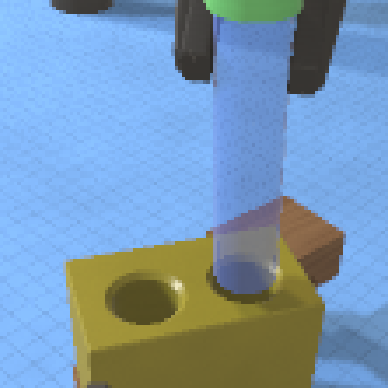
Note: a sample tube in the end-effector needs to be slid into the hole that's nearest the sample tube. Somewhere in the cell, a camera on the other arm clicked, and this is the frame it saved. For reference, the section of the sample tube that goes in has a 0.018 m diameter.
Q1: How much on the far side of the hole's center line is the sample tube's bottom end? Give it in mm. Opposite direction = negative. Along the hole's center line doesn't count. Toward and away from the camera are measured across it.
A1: -6
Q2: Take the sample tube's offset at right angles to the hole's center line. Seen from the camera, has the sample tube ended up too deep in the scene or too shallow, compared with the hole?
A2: Too shallow
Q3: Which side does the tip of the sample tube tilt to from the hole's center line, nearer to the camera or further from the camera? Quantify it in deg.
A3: 2° further
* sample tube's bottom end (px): (246, 275)
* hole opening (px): (245, 277)
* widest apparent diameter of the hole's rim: 65 px
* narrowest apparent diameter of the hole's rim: 42 px
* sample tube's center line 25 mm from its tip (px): (247, 207)
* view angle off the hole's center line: 50°
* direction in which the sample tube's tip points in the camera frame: [-0.04, 0.77, 0.64]
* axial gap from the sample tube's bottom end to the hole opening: 5 mm
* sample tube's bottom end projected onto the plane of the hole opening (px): (244, 289)
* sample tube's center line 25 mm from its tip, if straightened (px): (251, 206)
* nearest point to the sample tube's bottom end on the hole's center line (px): (246, 263)
